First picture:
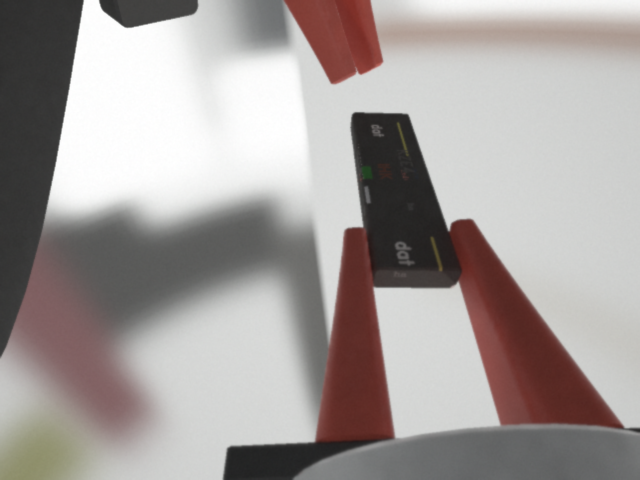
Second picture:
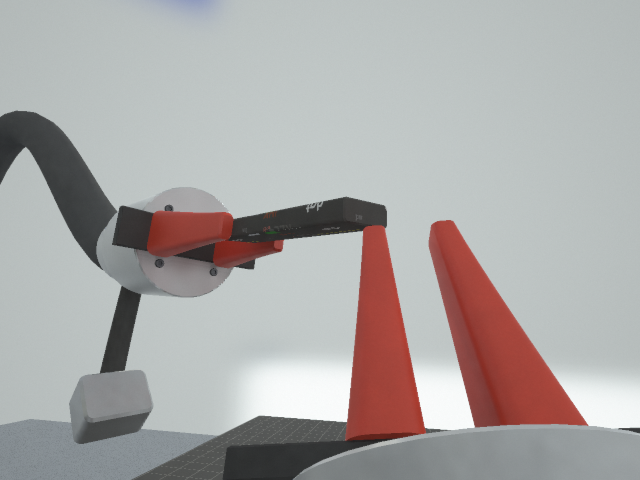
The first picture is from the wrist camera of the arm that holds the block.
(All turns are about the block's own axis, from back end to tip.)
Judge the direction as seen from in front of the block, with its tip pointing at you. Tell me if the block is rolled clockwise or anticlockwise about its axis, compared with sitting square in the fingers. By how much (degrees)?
7° anticlockwise
